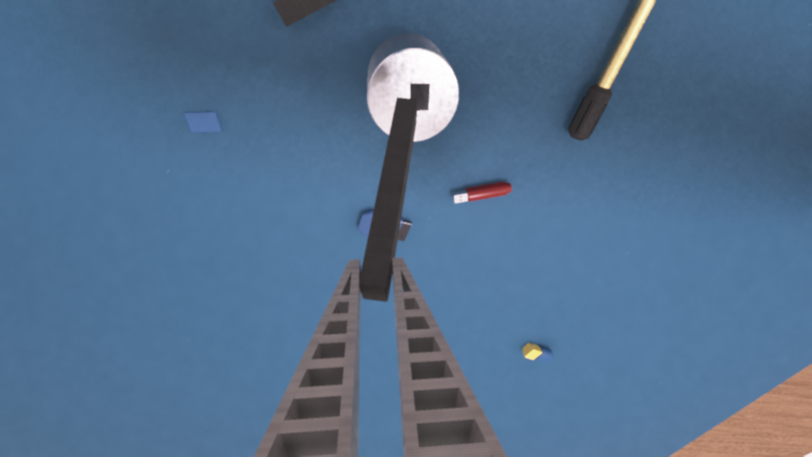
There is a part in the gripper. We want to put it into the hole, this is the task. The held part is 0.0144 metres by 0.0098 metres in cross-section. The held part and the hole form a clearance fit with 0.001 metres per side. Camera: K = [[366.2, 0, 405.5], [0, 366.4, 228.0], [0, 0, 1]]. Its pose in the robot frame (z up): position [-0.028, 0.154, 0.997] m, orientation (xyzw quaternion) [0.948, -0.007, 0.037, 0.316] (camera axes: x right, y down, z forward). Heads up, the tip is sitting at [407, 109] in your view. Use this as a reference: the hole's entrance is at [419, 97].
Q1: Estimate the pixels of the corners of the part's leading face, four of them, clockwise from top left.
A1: [398, 97], [416, 99], [415, 119], [398, 118]
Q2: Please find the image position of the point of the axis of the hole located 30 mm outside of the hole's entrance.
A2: [425, 114]
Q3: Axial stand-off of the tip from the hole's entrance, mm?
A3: 45.6 mm
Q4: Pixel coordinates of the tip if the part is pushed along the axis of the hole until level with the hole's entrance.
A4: [401, 83]
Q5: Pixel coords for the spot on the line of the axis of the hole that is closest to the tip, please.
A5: [429, 125]
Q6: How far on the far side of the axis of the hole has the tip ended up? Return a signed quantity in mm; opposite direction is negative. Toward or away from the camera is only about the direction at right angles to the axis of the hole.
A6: -11.4
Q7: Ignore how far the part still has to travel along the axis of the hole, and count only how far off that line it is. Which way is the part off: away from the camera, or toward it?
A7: toward
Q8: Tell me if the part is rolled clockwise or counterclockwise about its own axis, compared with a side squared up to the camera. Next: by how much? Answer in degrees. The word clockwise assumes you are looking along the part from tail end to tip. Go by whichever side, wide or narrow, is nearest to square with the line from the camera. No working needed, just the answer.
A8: counterclockwise, 8 degrees
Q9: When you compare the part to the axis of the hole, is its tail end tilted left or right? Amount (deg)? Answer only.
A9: left, 18 degrees
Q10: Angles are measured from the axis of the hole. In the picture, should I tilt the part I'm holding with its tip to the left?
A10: Yes
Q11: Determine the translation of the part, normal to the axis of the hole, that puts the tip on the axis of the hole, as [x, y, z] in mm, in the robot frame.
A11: [11.3, -8.5, 0.0]
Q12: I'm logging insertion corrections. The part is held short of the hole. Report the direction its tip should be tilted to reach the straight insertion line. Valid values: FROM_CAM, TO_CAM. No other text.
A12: FROM_CAM
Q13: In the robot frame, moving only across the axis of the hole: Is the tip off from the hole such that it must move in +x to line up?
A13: yes
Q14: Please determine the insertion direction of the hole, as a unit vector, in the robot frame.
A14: [0.00, 0.00, -1.00]
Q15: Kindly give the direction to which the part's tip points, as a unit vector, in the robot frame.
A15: [0.19, 0.40, -0.90]
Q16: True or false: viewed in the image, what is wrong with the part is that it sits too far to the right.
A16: False
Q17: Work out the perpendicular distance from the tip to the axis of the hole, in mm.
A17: 14.1 mm
